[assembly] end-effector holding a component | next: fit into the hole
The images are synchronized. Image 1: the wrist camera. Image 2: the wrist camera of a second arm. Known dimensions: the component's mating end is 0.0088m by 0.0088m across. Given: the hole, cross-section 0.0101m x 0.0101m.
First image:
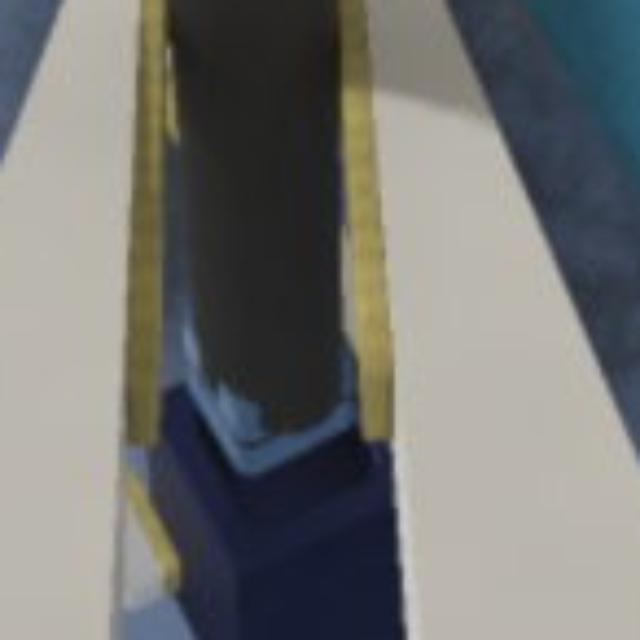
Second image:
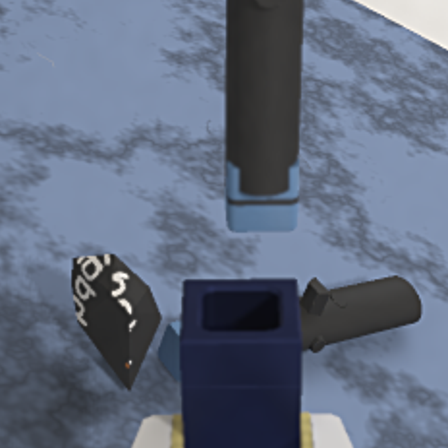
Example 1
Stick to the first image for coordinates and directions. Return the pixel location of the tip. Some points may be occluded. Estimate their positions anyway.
(271, 402)

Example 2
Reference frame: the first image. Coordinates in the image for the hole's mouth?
(286, 438)

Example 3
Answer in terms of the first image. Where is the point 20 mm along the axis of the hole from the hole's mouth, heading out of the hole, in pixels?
(285, 282)

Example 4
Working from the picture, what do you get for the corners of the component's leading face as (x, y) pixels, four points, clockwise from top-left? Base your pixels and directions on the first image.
(186, 381), (295, 326), (356, 422), (246, 480)

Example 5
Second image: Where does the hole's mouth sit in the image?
(240, 307)

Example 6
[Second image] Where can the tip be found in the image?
(260, 215)

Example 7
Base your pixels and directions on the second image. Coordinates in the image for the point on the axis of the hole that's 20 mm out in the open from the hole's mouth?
(239, 167)

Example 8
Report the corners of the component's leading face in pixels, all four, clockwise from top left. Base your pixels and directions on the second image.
(226, 200), (290, 199), (296, 231), (228, 232)

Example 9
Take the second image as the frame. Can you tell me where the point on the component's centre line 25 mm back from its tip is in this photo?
(264, 27)

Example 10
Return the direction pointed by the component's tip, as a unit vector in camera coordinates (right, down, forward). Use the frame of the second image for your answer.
[-0.01, 0.86, 0.50]

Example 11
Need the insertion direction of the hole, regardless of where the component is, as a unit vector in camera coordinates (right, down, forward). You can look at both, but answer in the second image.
[0.01, 0.87, 0.50]

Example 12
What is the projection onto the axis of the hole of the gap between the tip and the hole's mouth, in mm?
11.7 mm

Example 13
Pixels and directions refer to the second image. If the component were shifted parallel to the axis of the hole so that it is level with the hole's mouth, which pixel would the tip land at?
(260, 295)

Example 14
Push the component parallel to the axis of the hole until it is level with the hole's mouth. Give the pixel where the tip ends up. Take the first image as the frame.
(272, 490)

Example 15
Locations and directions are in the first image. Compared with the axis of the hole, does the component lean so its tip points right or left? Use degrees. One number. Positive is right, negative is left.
1

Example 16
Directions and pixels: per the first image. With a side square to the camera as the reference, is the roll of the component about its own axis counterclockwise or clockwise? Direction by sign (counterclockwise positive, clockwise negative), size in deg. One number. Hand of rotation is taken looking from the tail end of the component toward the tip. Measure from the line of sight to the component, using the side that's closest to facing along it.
26

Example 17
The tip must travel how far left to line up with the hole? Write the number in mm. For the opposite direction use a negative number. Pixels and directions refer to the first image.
-1.0

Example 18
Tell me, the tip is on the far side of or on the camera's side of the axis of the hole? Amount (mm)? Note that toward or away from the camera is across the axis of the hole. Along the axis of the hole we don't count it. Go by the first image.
camera's side, 4.0 mm

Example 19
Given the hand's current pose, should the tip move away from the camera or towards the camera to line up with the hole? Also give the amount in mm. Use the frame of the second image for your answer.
towards, 3.1 mm

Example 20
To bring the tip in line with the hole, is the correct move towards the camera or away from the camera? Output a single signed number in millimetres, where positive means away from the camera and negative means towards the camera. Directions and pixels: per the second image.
-3.1
